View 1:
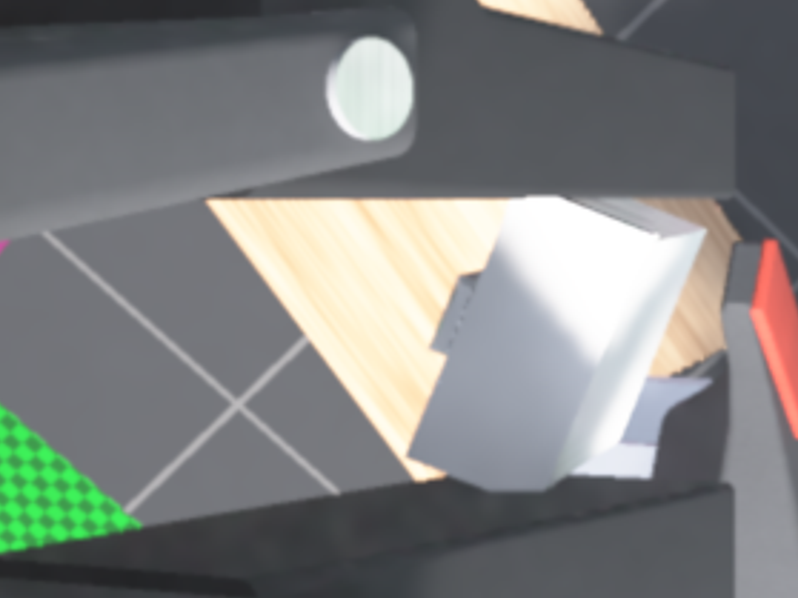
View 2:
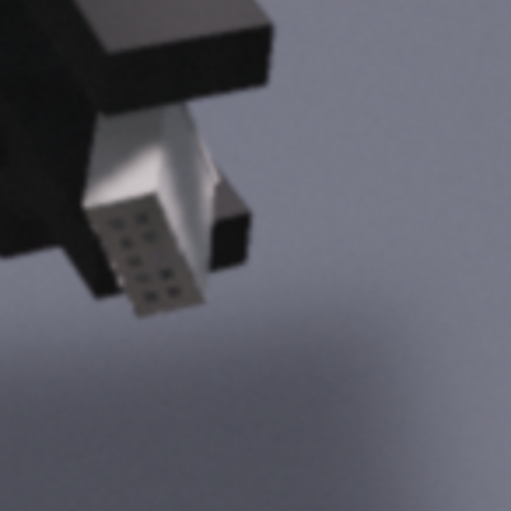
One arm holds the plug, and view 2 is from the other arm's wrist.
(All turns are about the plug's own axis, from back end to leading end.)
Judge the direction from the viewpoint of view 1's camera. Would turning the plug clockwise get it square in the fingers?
no
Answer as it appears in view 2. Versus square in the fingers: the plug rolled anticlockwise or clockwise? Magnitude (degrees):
22° anticlockwise
